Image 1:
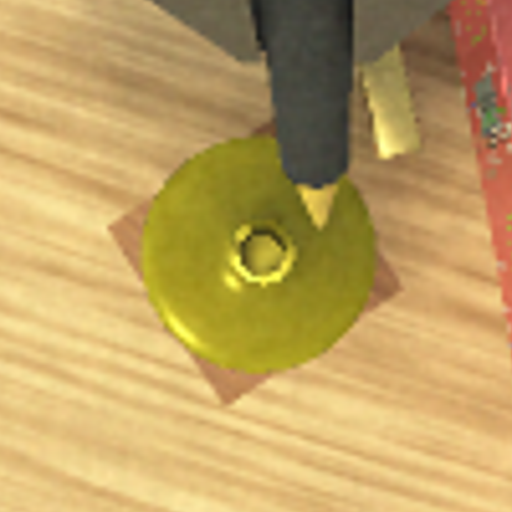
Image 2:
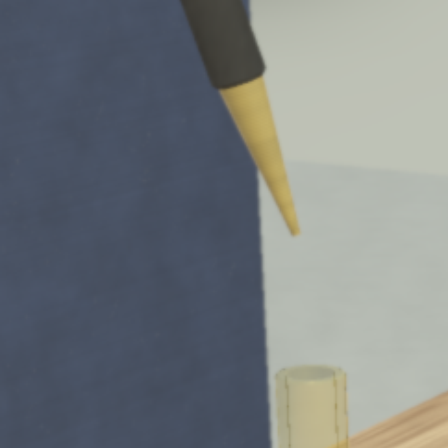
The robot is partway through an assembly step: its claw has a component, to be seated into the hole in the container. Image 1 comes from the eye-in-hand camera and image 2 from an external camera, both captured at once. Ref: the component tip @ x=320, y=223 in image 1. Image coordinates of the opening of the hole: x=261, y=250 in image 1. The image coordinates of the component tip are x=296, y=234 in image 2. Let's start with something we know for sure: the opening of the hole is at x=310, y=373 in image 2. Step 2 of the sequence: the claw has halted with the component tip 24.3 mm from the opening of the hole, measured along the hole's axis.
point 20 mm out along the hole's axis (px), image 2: x=306, y=269
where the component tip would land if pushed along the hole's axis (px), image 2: x=302, y=358
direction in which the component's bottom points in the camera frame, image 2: [0.29, 0.89, 0.35]
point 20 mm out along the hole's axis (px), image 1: x=263, y=248
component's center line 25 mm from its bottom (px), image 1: x=316, y=170
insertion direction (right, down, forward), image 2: [-0.01, 0.95, 0.32]
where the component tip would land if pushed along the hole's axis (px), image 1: x=311, y=228
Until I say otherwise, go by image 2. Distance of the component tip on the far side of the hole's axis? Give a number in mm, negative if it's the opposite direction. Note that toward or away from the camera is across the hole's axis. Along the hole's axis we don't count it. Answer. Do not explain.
10.5
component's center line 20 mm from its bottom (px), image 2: x=260, y=134
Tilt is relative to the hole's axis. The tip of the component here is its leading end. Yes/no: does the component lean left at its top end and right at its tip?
yes
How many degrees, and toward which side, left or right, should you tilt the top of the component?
17 degrees, right
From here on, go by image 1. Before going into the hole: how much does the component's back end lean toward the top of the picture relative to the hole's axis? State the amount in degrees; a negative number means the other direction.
16
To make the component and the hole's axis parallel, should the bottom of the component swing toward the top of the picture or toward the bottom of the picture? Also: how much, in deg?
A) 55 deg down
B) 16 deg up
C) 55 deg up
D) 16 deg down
B
